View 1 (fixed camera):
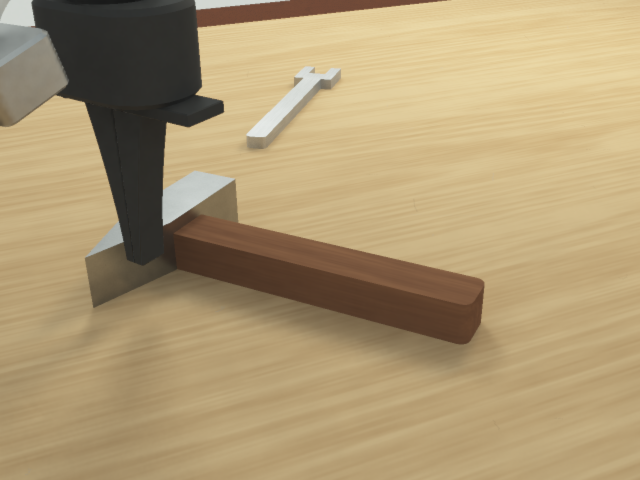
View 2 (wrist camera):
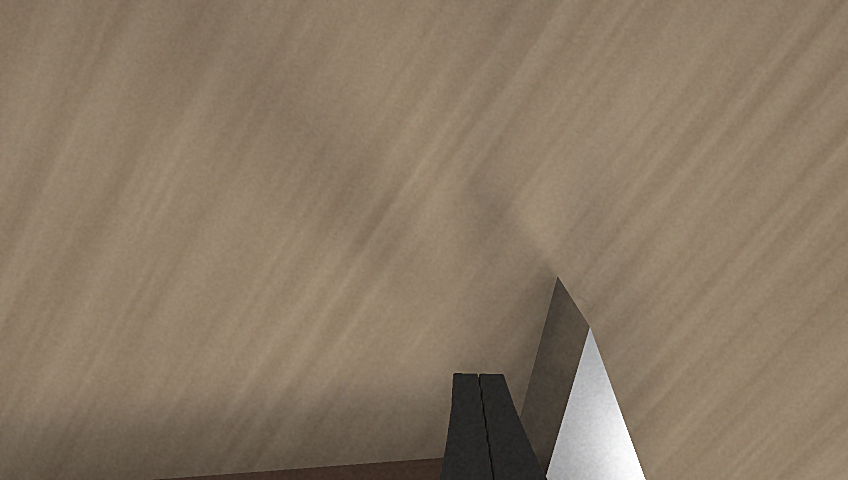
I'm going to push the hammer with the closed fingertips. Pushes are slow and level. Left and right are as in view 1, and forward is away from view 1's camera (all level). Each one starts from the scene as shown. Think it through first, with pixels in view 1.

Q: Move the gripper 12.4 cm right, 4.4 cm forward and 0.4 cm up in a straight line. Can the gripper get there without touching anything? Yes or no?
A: Path of the gripper's tip: (146, 258) to (380, 211)
Height above the table: 2.7 cm to 3.1 cm
Nothing is in the way.
Answer: Yes

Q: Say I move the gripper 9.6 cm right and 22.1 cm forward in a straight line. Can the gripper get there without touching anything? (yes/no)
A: Path of the gripper's tip: (146, 258) to (328, 115)
Height above the table: 2.7 cm to 2.7 cm
After 4.5 cm, a finger hits the hammer at (174, 219).
Answer: no

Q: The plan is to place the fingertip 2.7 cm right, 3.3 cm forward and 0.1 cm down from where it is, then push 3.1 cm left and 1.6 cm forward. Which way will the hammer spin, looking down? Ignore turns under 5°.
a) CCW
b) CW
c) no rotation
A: Center of mass: (183, 231)
Path: (206, 231) to (155, 219)
Looking along the push, its line passes 1.1 cm left of the center of mass.
Pushing on the left turns it clockwise.
Answer: b

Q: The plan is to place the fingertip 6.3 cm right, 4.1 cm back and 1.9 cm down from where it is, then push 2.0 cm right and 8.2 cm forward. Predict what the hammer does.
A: Center of mass: (183, 231)
Path: (264, 331) to (307, 250)
Looking along the push, its line passes 7.3 cm right of the center of mass.
Pushing on the right turns it counterclockwise.
Answer: It slides, and turns counterclockwise by about 30° (seen from above).

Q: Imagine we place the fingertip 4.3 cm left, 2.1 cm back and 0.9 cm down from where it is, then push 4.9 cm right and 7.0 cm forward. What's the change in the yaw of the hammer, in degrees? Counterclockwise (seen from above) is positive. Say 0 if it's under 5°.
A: Center of mass: (183, 231)
Path: (54, 295) to (174, 230)
The line of the push goes through the center of mass.
That leaves almost no lever to turn it.
Answer: 0
